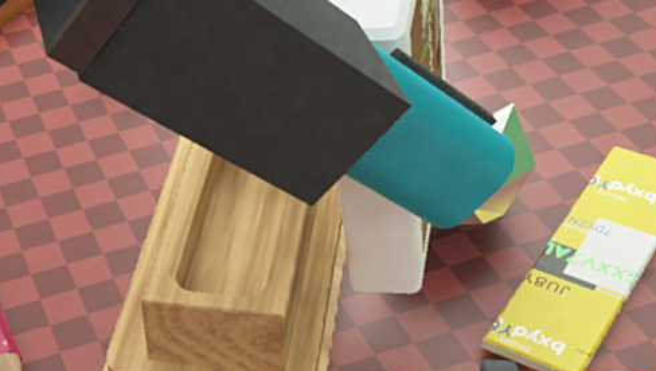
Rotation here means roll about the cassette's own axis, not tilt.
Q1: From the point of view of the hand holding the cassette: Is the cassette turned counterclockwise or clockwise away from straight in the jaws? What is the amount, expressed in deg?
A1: Clockwise, 27 degrees
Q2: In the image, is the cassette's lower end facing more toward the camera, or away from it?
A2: Away
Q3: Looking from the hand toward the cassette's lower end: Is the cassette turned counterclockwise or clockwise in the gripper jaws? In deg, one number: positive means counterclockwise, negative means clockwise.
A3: -27
